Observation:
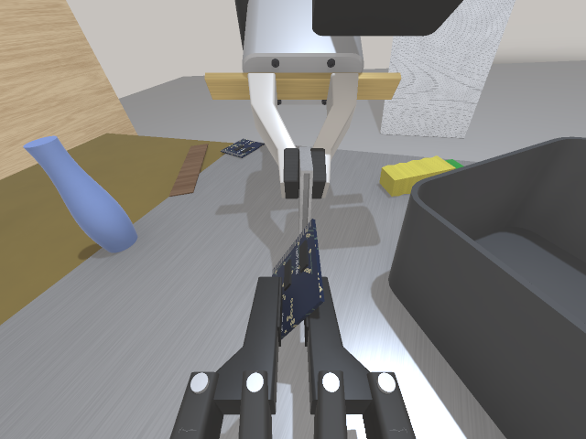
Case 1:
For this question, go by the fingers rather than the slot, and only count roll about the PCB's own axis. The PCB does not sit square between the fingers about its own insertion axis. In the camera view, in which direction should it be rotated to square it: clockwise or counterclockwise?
Counterclockwise

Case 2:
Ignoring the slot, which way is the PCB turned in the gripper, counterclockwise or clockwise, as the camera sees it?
It's turned clockwise in the gripper.

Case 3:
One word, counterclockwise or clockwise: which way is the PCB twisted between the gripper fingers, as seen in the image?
clockwise

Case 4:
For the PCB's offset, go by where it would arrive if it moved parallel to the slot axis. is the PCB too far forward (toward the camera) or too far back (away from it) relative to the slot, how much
too far back, 14 mm

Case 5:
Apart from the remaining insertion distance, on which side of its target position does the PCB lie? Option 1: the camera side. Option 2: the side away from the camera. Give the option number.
2

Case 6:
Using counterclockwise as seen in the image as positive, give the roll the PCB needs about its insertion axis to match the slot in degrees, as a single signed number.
29

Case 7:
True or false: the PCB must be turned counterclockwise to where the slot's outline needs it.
True

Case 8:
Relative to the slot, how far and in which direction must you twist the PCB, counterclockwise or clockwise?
Twist it 29° counterclockwise.

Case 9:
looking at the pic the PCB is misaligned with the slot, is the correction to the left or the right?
to the right

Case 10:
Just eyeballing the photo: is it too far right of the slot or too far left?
It's too far left.
